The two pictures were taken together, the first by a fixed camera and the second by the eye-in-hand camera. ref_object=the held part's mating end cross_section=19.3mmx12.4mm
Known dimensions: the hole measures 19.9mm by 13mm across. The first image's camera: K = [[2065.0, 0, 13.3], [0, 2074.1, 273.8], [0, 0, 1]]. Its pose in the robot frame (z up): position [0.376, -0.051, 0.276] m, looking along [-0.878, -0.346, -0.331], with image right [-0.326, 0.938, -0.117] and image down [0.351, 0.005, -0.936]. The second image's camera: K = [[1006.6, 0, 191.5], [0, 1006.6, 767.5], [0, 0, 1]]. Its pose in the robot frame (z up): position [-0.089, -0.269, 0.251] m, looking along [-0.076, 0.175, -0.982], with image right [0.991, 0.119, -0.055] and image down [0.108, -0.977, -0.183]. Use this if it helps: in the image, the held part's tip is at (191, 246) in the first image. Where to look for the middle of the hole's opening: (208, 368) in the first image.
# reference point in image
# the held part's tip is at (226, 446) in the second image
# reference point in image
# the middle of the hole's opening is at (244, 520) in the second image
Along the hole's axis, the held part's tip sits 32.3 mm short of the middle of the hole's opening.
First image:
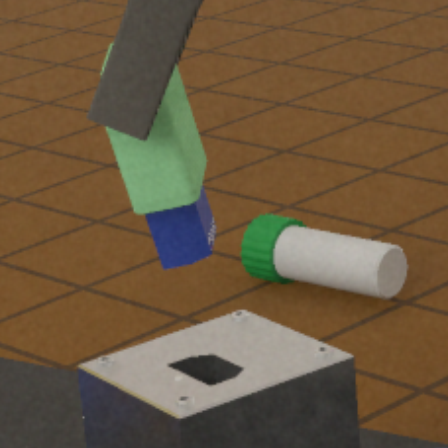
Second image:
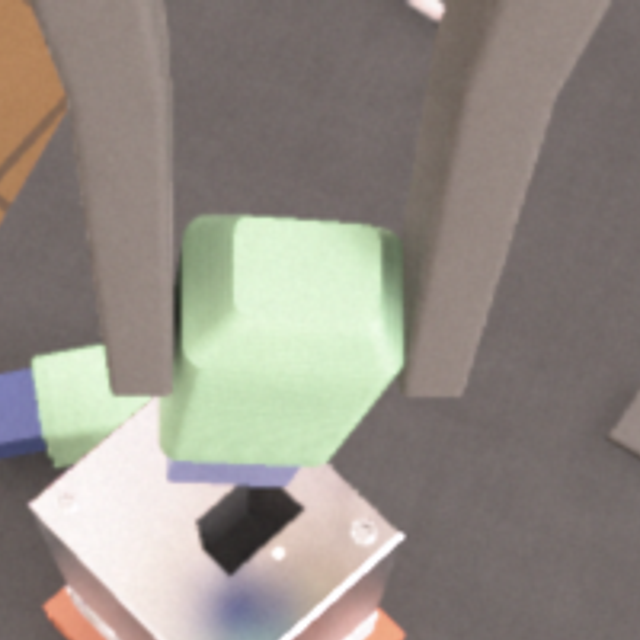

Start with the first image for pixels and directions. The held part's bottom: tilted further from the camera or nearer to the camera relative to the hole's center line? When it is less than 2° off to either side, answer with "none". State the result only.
Further
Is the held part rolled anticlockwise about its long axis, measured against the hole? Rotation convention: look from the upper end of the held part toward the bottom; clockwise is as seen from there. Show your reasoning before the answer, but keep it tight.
Across its bottom, its midline runs from (167, 251) to (214, 241)
Matched to the hole, that would run from (172, 258) to (209, 235)
So it's rolled about 43° clockwise
Answer: No
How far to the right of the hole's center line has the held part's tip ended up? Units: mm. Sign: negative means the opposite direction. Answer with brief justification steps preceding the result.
Bottom at (191, 246), hole at (208, 368)
Gap along the axis ≈ 32.3 mm
Pushed straight in, it lands at (202, 364)
Its miss has a component of 5.9 px to the left
Scale that way ≈ 3.88 px/mm
Offset = 5.9 / 3.88 = 1.5 mm
Answer: -1.5
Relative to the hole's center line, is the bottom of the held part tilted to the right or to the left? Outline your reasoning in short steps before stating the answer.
Bottom at (191, 246)
30 mm back along its center line: (157, 143)
If it were straight, that would be at (180, 133)
The difference has a component of 24.0 px to the left
At about 4.03 px/mm, that's 24.0 / 4.03 = 6.0 mm
Its upper end leans asin(6.0 / 30) = 12° that way, so its bottom points to the right
Answer: Right
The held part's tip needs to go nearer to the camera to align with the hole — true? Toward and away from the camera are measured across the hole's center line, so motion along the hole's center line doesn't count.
Yes
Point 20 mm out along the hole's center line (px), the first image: (201, 295)
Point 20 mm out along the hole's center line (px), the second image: (244, 470)
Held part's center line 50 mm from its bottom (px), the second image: (295, 297)
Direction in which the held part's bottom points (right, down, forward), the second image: [-0.12, 0.01, 0.99]
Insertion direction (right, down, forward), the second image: [0.05, 0.18, 0.98]
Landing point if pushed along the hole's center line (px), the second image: (230, 530)
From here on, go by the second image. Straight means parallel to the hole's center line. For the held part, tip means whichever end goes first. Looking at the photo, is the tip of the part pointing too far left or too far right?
It's pointing too far left.
